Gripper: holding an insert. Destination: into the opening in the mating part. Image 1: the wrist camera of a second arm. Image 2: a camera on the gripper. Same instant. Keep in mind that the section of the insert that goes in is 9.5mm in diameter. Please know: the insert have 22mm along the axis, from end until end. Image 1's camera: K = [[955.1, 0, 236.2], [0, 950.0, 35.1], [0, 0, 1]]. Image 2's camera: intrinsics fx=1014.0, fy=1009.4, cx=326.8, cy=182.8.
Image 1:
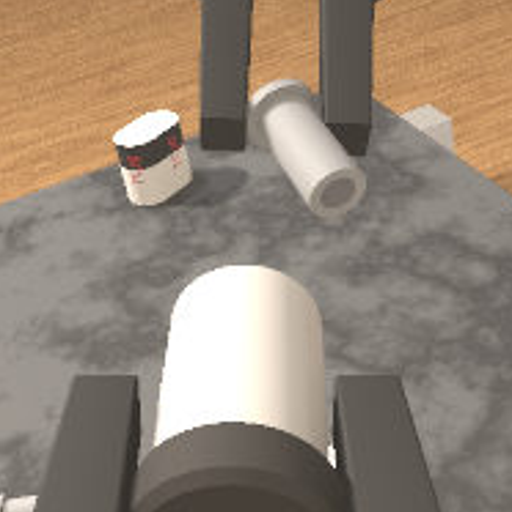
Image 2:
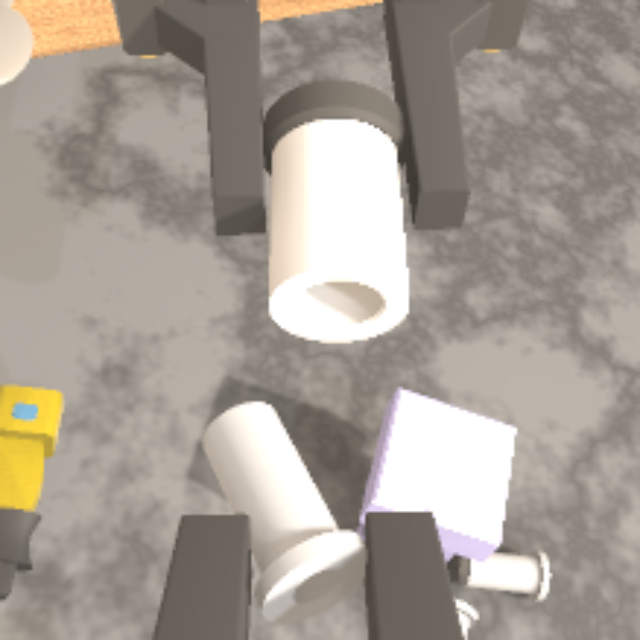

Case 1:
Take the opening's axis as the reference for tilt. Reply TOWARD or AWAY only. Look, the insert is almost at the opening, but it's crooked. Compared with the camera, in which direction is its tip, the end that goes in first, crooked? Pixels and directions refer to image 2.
AWAY
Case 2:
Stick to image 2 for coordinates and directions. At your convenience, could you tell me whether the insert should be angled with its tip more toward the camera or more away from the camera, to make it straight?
Toward
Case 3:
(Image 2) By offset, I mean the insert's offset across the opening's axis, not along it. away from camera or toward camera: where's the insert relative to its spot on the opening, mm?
toward camera, 7 mm
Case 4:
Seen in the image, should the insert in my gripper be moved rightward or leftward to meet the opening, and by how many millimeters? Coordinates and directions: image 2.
Rightward, 13 mm
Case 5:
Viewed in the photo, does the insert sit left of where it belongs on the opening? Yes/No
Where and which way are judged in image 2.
Yes
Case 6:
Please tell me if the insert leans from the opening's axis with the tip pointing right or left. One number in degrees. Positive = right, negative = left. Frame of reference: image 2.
-25
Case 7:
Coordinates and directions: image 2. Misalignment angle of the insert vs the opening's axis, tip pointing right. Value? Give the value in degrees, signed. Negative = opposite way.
-25
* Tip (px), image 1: [338, 193]
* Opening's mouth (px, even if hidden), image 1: [246, 326]
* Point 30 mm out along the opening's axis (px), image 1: [252, 201]
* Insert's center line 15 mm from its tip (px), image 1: [295, 134]
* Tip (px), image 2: [239, 429]
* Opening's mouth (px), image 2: [339, 306]
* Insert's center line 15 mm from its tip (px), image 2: [291, 532]
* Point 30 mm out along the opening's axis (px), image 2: [346, 516]
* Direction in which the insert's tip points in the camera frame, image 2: [-0.44, -0.60, 0.67]
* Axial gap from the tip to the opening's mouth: 22 mm
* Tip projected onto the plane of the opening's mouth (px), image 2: [245, 278]
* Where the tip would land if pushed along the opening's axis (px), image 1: [347, 285]
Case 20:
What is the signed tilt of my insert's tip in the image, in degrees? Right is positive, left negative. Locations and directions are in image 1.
24°
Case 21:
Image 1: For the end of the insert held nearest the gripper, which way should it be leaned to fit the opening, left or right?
right
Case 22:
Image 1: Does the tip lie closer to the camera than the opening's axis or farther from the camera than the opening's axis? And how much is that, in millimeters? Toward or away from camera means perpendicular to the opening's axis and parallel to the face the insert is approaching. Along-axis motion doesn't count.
7 mm closer
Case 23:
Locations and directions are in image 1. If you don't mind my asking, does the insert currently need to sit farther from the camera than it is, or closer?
farther
